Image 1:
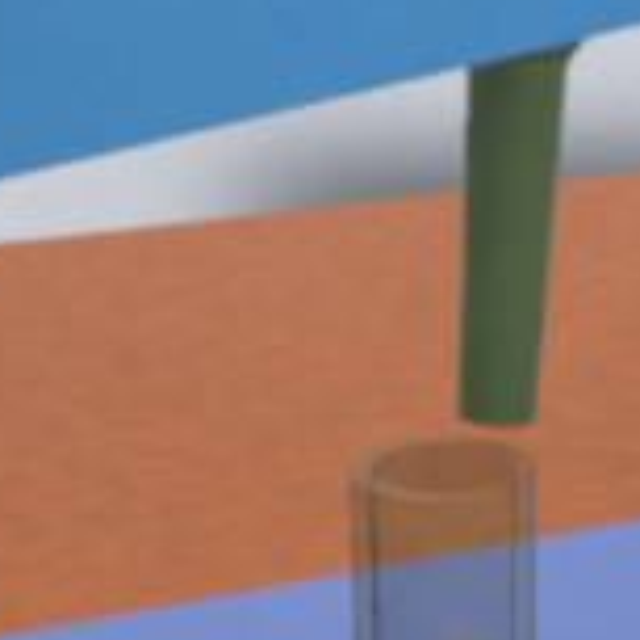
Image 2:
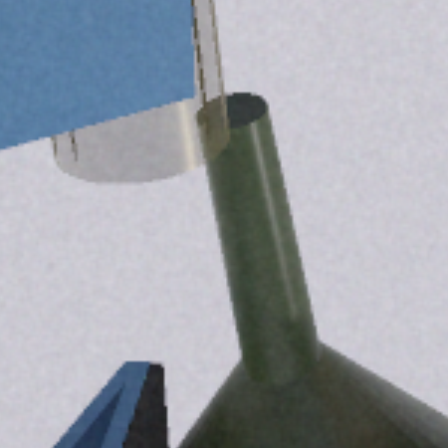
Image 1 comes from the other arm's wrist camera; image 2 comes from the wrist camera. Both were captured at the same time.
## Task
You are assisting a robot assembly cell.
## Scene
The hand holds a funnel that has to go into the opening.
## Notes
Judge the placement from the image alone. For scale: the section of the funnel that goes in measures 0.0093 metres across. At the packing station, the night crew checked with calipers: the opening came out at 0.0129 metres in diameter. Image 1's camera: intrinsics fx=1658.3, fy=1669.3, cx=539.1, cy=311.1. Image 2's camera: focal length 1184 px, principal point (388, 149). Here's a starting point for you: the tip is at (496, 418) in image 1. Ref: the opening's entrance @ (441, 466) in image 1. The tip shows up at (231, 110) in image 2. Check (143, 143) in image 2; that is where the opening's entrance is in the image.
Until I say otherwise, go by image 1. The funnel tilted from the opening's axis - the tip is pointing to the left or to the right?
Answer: Left
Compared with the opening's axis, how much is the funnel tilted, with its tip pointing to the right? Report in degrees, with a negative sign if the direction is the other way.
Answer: -4
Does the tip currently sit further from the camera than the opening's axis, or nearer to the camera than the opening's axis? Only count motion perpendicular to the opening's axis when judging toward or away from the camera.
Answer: Further
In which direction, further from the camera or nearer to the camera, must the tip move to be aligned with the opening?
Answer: Nearer
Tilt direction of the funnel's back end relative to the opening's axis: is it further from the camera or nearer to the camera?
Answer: Further
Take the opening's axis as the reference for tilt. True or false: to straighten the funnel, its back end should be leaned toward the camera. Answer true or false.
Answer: true
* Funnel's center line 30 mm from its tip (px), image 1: (515, 98)
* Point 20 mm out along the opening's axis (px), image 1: (438, 245)
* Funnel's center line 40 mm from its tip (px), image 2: (289, 396)
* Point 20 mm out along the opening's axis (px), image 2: (169, 318)
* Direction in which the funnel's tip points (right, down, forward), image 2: [-0.10, -0.84, -0.53]
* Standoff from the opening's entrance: 0.9 mm
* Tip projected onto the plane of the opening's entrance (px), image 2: (231, 102)
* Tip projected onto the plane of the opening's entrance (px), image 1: (496, 426)
